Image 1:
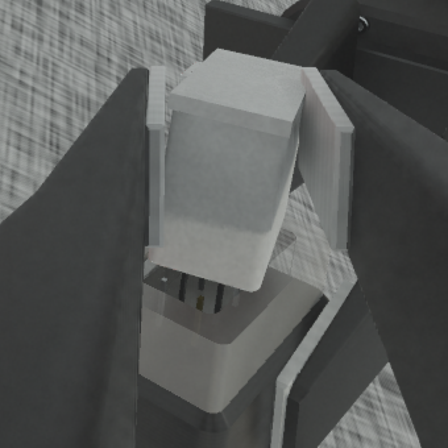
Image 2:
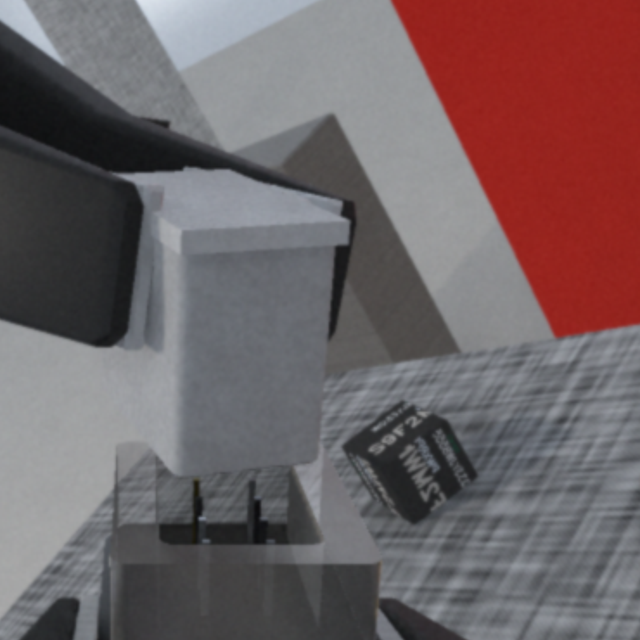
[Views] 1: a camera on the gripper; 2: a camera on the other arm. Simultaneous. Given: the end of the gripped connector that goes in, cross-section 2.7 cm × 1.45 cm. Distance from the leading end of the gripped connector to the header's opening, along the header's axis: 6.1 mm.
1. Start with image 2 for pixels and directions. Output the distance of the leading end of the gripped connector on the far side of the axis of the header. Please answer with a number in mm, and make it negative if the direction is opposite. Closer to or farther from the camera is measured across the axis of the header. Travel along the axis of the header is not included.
+5

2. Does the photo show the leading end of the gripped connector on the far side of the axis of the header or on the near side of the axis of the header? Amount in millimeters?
Far side, 5 mm

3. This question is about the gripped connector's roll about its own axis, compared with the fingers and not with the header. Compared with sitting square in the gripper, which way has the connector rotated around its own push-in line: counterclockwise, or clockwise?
It has rotated clockwise, by 15 degrees.

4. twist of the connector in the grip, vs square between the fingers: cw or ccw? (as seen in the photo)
cw

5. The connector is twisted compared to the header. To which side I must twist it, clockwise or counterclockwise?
Clockwise

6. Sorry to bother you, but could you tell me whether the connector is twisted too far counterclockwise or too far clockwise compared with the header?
Counterclockwise

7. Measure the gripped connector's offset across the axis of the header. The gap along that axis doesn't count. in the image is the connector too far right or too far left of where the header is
too far left

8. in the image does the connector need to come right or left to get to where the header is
right

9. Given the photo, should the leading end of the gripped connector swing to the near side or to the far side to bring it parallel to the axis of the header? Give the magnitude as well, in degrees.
Near side, 5°

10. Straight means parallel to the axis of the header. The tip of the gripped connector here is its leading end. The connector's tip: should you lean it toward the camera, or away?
toward

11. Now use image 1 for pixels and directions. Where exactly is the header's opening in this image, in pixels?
[215, 252]

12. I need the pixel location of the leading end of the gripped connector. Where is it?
[221, 235]

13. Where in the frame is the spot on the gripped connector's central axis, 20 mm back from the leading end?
[246, 97]

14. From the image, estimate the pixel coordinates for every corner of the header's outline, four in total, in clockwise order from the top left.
[121, 271], [217, 201], [299, 235], [213, 317]

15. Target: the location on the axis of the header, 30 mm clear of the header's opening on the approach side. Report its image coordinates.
[242, 59]

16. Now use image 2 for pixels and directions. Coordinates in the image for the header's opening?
[231, 493]

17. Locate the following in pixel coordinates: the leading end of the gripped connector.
[201, 420]

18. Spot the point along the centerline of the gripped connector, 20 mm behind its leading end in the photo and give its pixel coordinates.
[207, 222]

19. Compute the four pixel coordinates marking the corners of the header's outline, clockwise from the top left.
[155, 452], [288, 452], [327, 545], [159, 545]

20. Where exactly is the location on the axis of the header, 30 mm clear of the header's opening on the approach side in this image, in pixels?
[240, 181]

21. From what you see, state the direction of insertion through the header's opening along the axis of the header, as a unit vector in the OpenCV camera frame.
[0.00, 0.94, 0.34]

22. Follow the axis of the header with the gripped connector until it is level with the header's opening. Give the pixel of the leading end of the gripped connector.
[200, 478]

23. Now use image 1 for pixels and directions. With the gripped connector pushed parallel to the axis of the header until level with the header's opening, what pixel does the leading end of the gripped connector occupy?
[216, 274]
